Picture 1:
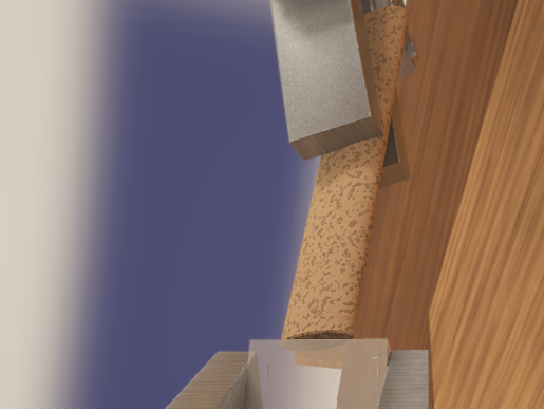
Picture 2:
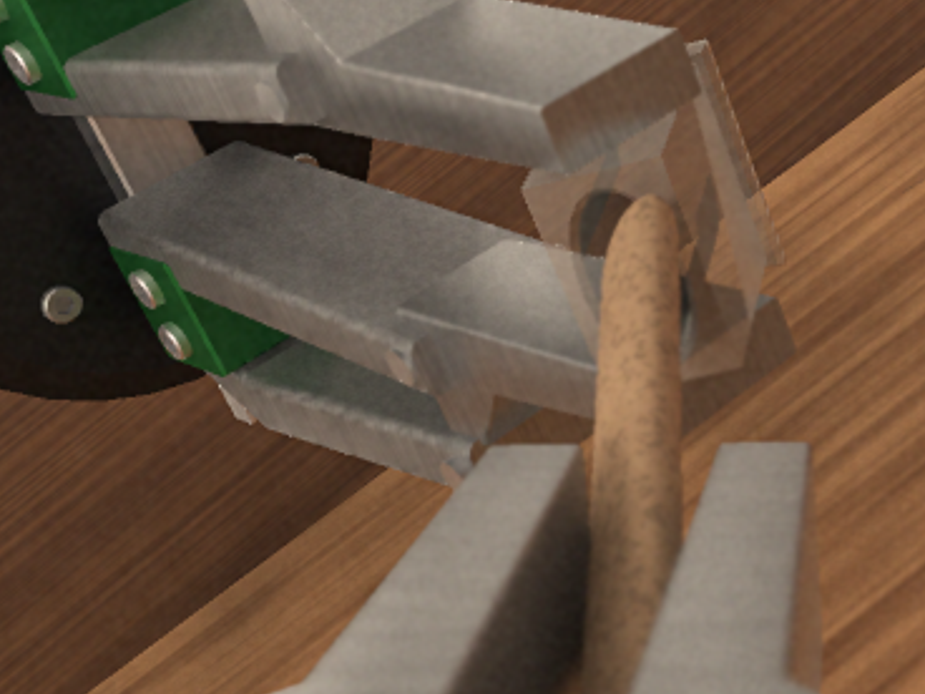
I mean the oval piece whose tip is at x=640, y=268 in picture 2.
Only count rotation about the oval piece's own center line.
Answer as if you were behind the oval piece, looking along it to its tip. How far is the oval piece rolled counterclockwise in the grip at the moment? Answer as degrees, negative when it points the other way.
-15
